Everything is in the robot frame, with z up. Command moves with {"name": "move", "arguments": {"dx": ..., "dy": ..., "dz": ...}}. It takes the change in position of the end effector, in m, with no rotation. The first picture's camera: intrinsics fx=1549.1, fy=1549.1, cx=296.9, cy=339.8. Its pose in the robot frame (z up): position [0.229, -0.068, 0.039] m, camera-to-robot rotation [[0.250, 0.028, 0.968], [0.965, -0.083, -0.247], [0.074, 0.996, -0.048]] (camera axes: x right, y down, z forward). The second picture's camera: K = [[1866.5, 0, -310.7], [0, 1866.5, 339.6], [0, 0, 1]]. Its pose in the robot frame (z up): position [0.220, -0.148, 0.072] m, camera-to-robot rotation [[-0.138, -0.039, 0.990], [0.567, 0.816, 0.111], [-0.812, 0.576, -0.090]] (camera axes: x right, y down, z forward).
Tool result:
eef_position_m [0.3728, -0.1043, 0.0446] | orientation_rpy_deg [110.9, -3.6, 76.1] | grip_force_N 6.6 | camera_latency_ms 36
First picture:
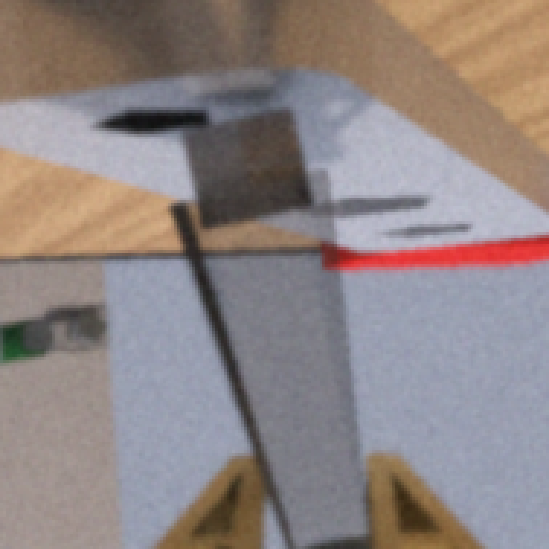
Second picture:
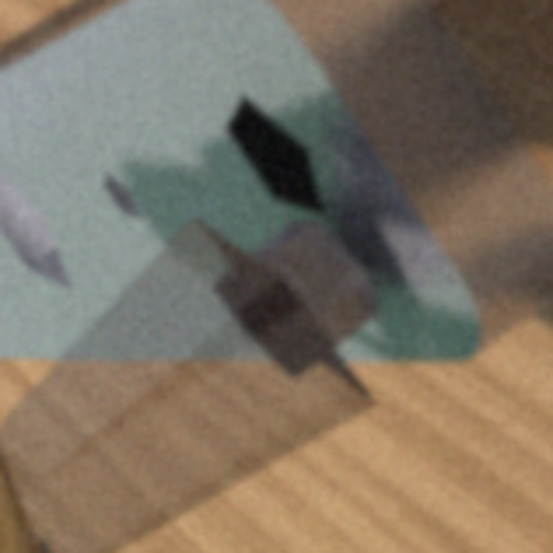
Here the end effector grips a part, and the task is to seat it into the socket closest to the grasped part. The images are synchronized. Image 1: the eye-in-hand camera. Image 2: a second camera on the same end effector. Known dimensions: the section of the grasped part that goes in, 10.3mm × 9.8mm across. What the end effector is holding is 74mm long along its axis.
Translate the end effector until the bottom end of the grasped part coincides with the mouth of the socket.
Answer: {"name": "move", "arguments": {"dx": 0.0039, "dy": -0.0092, "dz": -0.0016}}
